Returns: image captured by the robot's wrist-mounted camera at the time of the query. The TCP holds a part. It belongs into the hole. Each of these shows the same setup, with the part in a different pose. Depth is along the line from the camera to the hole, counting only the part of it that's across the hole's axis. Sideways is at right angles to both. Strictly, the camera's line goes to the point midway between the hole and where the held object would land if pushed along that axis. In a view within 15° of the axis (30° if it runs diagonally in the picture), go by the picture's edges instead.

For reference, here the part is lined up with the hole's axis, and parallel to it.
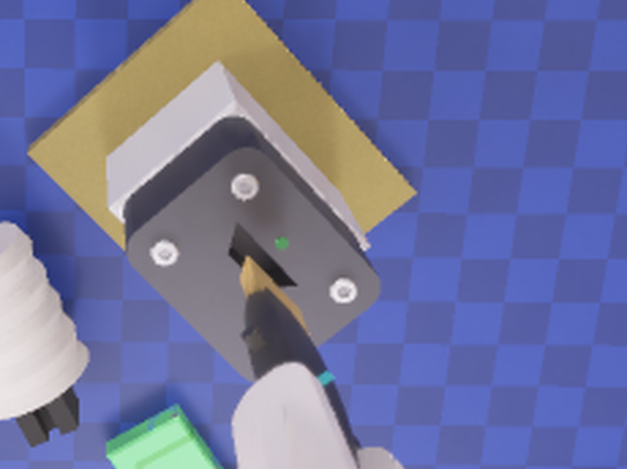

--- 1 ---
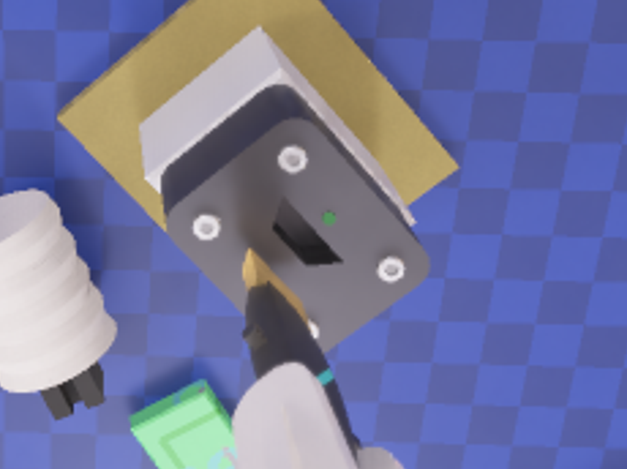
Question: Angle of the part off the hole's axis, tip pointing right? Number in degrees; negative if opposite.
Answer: 0
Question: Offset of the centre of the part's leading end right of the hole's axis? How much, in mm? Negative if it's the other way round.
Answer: -6.9

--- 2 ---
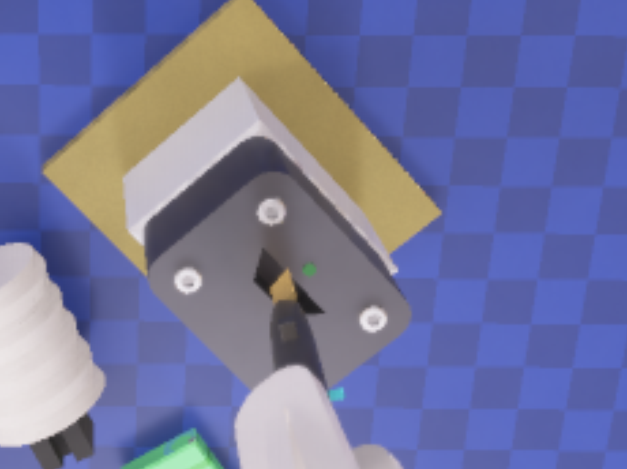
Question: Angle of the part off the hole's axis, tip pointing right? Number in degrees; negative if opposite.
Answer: +3

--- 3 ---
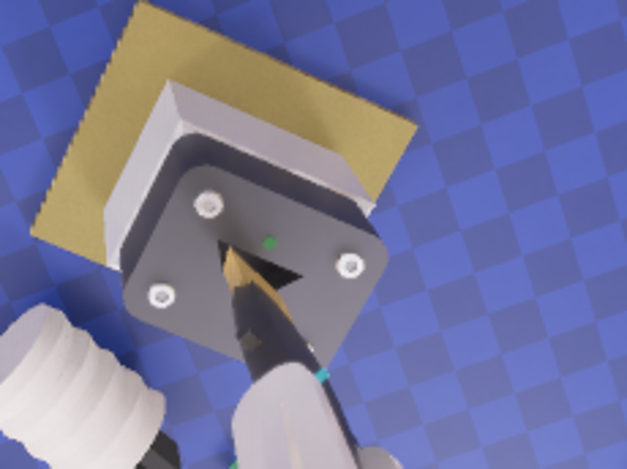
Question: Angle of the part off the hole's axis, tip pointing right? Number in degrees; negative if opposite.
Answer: -2
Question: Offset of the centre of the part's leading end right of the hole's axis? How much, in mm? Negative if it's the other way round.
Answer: -1.3

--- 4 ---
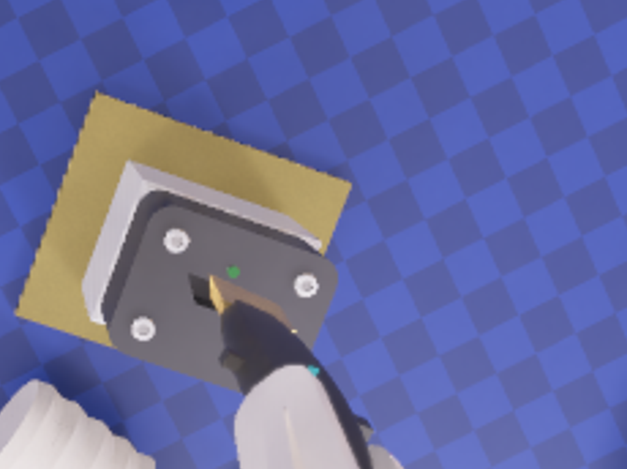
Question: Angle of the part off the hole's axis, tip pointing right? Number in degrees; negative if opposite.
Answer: -2
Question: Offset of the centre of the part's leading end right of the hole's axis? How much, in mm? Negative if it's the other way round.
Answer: -2.4
